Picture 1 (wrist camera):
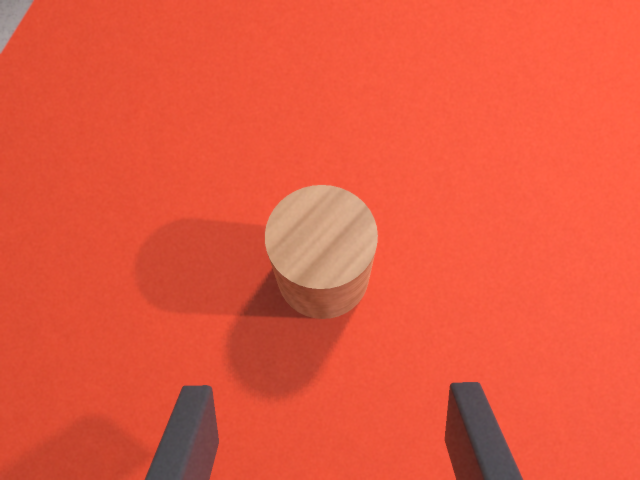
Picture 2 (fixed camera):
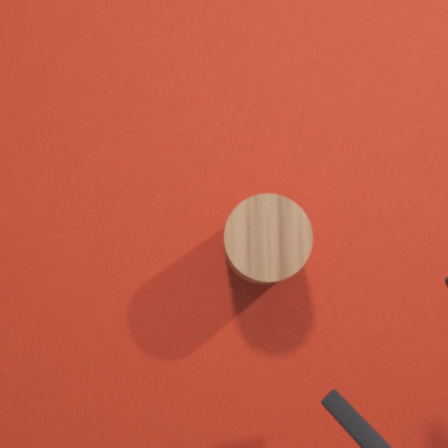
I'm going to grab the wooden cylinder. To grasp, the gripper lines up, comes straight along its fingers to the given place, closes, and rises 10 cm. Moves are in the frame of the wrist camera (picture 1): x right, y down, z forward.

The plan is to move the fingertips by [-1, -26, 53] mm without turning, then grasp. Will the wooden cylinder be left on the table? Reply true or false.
true

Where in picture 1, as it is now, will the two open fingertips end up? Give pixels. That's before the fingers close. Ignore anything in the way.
[245, 294] and [407, 292]

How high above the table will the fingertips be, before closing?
44 mm
